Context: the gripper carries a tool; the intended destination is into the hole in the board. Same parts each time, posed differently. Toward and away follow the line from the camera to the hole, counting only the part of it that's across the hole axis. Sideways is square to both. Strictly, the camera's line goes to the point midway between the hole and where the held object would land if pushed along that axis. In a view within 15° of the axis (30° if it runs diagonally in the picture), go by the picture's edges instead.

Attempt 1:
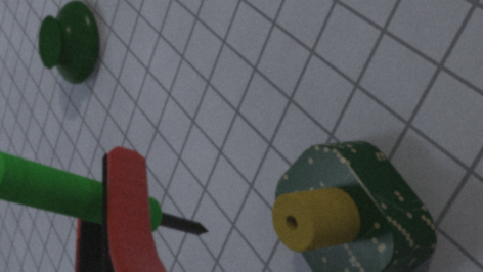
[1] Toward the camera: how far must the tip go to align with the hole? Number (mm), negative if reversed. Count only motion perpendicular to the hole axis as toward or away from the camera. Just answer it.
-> -2
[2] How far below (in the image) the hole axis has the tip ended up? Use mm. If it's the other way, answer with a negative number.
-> -1
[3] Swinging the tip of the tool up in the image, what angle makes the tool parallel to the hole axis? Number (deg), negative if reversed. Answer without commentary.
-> 12
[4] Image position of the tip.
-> (207, 231)
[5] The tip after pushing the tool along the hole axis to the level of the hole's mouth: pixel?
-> (297, 216)

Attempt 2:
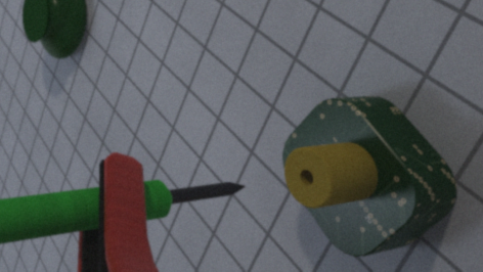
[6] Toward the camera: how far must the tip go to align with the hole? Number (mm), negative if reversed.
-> 0
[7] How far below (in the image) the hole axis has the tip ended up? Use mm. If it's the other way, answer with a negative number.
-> 0
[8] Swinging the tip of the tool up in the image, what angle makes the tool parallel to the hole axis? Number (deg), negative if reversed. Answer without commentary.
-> 0
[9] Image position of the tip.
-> (244, 186)
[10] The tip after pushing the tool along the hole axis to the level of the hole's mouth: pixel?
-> (306, 177)

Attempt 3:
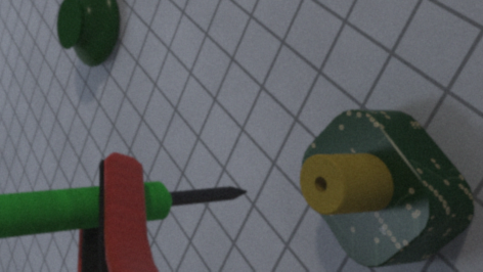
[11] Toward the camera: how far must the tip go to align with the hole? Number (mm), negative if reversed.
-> -3
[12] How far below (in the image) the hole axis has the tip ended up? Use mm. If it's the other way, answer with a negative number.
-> 1
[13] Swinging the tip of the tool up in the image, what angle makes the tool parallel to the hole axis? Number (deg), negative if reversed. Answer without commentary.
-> -2
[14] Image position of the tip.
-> (246, 191)
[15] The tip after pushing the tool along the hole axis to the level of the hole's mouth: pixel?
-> (330, 187)

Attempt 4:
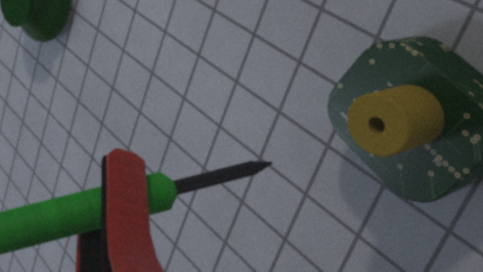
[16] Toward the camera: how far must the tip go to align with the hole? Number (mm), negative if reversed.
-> 8
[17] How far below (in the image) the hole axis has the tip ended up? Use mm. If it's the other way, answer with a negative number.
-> 1
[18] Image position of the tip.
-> (272, 162)
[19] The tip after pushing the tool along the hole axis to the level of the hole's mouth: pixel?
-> (348, 139)

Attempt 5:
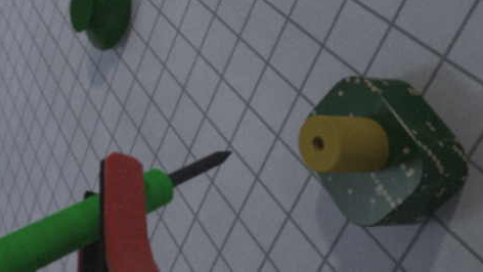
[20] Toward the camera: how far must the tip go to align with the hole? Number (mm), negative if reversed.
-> -2
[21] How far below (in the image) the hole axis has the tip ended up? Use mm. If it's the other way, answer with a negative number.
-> 2
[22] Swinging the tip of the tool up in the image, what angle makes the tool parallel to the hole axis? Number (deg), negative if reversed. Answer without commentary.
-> -17
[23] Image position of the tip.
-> (231, 151)
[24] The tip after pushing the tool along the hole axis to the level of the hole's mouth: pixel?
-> (325, 153)
